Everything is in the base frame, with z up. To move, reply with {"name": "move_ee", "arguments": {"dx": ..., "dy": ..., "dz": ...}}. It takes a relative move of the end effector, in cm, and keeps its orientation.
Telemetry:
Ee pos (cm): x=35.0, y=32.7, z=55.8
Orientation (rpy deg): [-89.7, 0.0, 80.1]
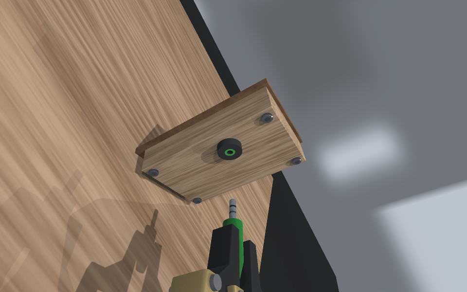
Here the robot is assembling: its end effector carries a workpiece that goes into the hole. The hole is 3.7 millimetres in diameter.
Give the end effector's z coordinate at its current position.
55.8 cm
